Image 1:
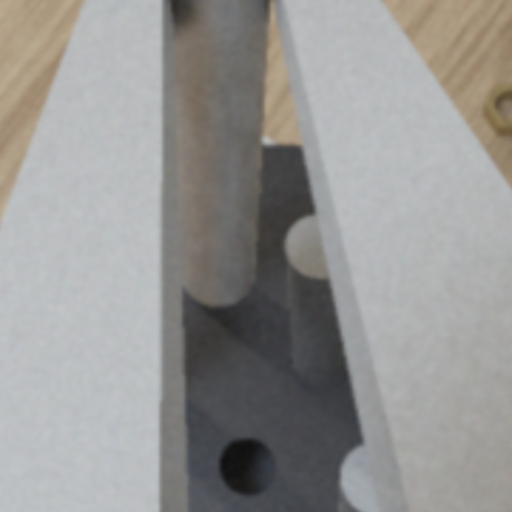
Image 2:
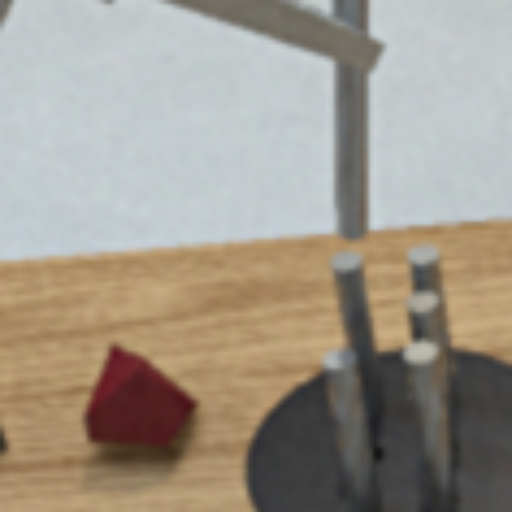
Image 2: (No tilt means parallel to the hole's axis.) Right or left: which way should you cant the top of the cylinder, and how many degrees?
Left, 7.3 degrees
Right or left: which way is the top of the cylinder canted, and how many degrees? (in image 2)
Right, 7.3 degrees
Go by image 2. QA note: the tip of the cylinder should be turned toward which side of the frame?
Right
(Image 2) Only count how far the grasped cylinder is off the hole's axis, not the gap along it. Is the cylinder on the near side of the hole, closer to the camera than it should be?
No
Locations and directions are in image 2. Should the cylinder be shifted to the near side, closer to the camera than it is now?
Yes
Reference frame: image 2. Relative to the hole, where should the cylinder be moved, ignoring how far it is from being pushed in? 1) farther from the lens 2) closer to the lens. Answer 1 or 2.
2
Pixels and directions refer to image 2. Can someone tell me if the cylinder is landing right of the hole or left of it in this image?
It's landing right of it.
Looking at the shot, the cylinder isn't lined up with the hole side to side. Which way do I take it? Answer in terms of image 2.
Left
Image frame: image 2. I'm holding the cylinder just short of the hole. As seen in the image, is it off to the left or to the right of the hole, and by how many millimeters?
To the right, 6 mm
